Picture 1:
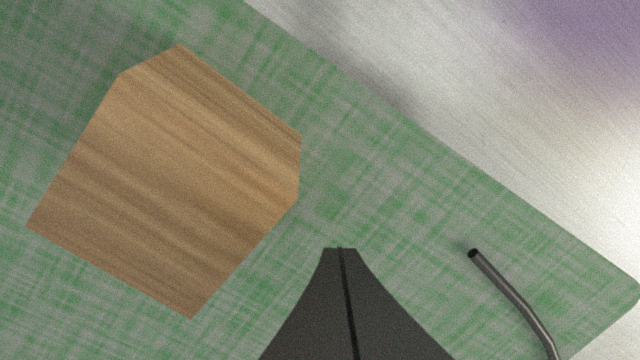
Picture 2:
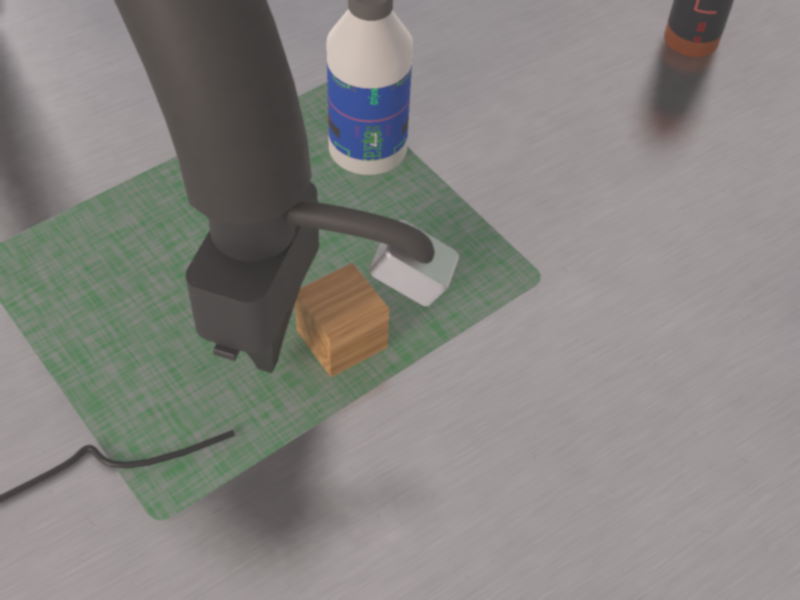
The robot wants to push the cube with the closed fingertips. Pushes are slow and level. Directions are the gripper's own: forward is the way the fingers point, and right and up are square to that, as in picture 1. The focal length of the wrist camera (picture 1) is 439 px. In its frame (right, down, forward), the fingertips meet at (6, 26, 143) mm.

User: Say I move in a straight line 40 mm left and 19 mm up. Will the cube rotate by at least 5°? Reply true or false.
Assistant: true

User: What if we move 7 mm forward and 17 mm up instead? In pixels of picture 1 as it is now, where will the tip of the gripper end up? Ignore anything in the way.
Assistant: (339, 201)

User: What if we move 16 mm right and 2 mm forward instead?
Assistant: (387, 256)

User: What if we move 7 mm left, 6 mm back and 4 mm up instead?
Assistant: (316, 259)

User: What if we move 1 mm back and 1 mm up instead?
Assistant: (339, 258)

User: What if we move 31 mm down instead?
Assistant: (335, 331)

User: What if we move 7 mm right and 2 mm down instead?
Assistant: (361, 264)
